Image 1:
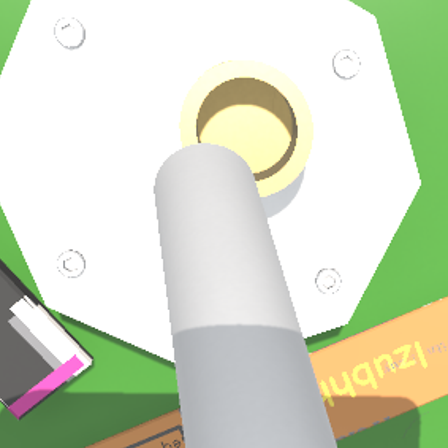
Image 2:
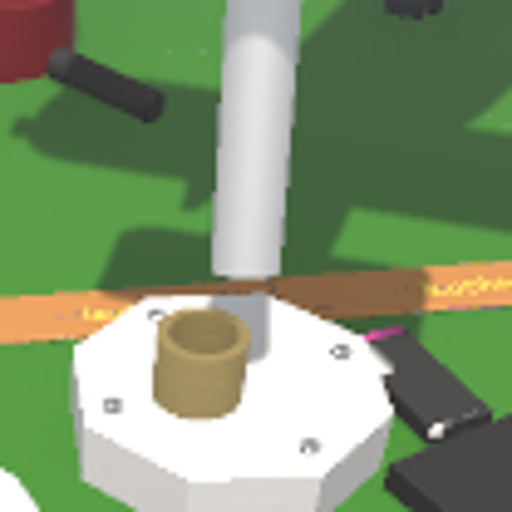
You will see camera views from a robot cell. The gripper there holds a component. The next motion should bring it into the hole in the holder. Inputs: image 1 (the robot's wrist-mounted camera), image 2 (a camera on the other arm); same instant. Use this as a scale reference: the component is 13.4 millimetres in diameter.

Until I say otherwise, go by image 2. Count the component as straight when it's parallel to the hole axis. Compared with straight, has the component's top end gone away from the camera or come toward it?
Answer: Away

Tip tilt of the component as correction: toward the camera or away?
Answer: As correction, the tip should be tilted 19° away from the camera.

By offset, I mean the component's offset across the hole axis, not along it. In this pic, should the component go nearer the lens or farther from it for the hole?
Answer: Nearer

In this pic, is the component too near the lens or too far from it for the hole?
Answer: Too far

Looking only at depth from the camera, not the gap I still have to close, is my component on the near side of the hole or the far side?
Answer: It's on the far side.

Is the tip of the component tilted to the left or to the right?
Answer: The tip is tilted to the right.

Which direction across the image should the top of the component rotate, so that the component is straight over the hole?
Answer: Right

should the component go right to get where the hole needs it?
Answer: no

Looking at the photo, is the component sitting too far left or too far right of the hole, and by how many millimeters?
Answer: Too far right, 6 mm
